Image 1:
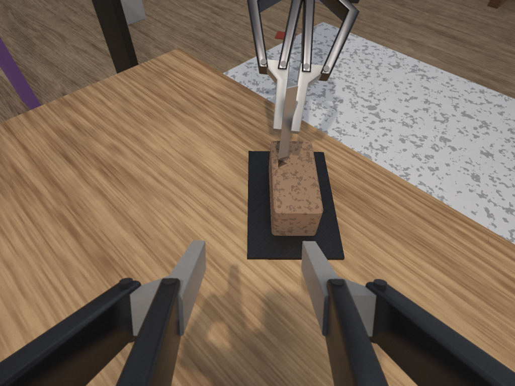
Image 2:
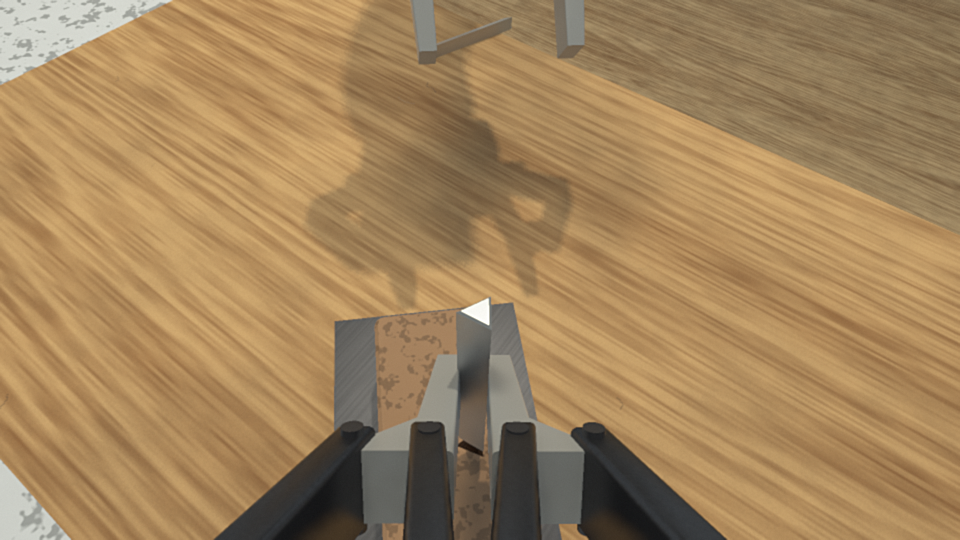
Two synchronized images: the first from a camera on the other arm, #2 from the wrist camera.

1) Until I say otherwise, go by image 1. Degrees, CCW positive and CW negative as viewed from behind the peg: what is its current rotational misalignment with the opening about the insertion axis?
-8.1°
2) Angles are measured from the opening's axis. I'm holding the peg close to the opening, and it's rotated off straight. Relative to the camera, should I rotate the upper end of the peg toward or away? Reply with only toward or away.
away
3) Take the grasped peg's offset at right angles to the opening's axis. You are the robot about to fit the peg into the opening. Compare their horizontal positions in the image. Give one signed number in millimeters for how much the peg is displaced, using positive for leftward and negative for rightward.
+1 mm
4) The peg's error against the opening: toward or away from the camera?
Away
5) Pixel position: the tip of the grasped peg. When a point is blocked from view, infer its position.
[281, 156]
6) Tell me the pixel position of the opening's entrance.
[281, 163]
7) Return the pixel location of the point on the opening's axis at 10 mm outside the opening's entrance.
[282, 155]
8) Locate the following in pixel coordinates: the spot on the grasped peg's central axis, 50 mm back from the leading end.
[287, 111]
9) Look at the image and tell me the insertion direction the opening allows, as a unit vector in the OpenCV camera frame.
[-0.03, 0.62, 0.78]
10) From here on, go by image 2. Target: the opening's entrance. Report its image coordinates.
[472, 443]
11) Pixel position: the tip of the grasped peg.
[475, 438]
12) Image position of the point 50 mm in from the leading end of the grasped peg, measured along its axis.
[477, 363]
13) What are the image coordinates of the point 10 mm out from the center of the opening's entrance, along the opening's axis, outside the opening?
[473, 433]
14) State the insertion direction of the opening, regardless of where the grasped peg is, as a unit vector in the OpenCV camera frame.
[-0.03, 0.58, 0.82]
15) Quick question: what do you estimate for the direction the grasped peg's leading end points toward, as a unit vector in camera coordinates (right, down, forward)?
[-0.02, 0.62, 0.79]
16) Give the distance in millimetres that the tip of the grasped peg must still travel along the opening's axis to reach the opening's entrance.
8 mm
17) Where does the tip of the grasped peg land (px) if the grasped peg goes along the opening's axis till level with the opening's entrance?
[474, 446]
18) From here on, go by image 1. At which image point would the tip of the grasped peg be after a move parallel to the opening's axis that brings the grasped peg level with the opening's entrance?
[280, 162]
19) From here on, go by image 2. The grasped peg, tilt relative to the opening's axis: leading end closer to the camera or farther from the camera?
closer
